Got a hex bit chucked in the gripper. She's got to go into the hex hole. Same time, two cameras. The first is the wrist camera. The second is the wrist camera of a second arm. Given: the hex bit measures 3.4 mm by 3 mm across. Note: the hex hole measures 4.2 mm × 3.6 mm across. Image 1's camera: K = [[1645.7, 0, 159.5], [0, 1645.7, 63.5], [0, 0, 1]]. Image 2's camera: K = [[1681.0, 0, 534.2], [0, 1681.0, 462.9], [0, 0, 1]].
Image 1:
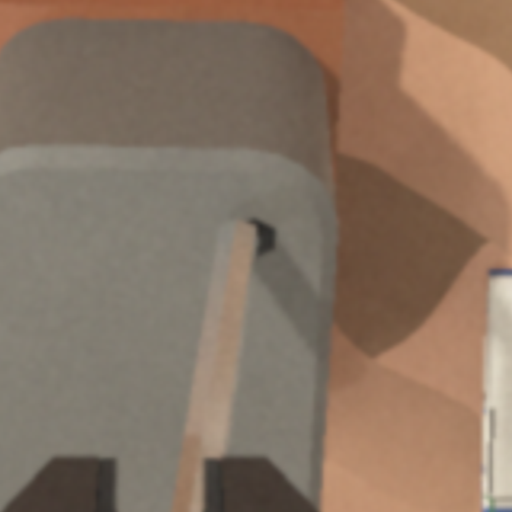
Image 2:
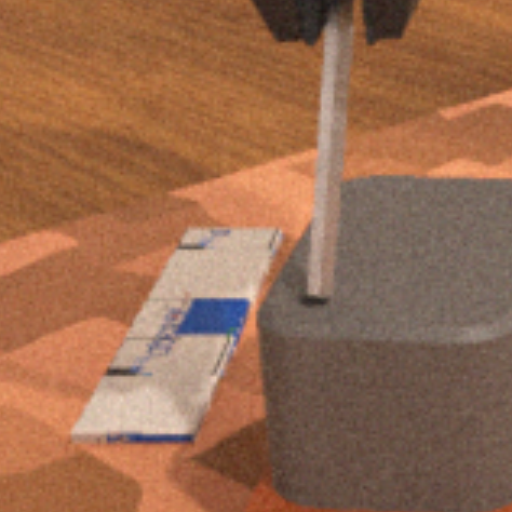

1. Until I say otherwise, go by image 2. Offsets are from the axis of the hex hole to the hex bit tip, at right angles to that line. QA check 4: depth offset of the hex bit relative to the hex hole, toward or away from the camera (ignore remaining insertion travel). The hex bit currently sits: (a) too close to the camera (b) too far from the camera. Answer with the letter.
a
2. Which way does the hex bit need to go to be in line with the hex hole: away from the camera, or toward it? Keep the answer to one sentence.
It needs to go away from the camera.
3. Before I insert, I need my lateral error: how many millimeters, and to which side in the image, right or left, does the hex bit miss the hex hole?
0.9 mm, right
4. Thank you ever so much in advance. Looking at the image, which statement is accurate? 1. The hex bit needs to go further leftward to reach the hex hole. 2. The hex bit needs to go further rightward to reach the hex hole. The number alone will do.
1
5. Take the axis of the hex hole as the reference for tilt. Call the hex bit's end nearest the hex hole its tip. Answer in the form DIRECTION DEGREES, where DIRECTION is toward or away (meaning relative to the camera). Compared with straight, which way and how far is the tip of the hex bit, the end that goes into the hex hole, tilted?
toward 8.4
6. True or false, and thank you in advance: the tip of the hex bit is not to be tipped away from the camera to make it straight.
False
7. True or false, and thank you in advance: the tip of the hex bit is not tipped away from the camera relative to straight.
True
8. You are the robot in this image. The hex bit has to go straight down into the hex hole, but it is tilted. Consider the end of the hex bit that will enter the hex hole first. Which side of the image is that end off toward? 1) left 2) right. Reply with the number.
1
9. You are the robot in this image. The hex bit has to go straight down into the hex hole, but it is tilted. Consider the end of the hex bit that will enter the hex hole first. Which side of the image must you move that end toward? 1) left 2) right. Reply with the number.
2
